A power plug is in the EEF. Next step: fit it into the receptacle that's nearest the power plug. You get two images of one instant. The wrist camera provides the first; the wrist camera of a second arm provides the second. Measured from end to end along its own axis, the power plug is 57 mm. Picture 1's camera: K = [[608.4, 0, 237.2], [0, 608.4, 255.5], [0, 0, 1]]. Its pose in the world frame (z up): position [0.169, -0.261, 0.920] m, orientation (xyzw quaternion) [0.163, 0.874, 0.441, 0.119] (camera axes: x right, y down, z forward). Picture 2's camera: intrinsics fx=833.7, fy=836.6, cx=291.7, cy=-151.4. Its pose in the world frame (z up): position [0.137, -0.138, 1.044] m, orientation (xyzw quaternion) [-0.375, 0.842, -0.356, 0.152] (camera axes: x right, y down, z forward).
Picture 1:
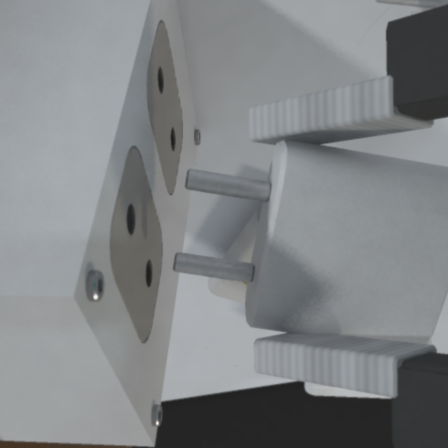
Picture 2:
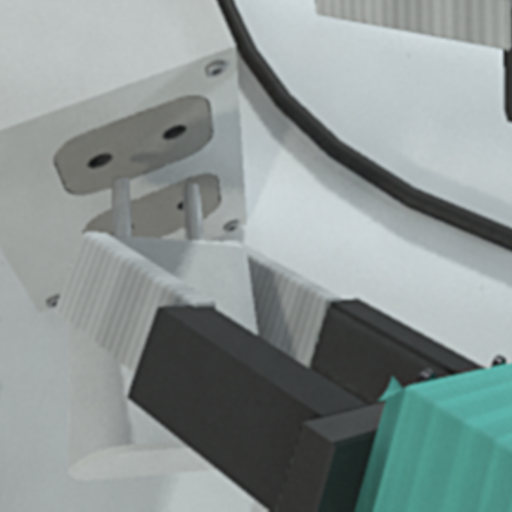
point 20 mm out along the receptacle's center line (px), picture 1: [235, 249]
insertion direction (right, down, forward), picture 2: [-0.39, -0.65, 0.65]

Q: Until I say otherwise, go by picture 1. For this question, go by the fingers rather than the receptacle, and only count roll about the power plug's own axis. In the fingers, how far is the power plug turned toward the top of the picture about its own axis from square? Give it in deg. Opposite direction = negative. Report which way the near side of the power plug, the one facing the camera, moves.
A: -22.3
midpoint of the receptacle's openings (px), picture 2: [137, 146]
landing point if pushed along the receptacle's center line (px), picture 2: [147, 154]

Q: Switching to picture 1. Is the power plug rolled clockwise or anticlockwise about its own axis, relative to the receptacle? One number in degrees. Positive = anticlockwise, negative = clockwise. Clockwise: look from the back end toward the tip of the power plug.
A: -31.4
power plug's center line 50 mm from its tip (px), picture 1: [406, 256]
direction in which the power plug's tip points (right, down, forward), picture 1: [-0.98, -0.15, -0.08]
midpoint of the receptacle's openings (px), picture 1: [140, 248]
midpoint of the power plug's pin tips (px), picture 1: [179, 221]

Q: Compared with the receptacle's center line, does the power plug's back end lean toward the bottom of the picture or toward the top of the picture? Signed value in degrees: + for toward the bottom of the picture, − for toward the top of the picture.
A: +8.5

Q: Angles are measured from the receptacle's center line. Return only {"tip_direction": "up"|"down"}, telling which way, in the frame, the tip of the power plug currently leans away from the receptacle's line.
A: {"tip_direction": "up"}

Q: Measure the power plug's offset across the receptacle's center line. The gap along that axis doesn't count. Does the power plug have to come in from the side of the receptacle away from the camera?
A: Yes

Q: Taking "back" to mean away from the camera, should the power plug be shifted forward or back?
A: forward
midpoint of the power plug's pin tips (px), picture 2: [156, 183]

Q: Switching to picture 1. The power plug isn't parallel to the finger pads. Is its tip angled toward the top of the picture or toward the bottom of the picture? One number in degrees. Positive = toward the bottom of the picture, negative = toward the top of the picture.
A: -10.1

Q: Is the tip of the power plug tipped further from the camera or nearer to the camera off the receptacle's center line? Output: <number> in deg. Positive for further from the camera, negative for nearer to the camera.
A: -9.9

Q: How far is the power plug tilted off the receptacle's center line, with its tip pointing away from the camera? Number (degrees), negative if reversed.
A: -9.9

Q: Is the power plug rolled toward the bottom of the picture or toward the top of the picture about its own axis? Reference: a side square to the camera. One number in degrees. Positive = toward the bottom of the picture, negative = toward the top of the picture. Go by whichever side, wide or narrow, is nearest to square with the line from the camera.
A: +20.5
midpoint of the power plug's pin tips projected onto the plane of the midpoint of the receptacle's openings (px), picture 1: [143, 221]
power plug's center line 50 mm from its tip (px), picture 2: [171, 418]
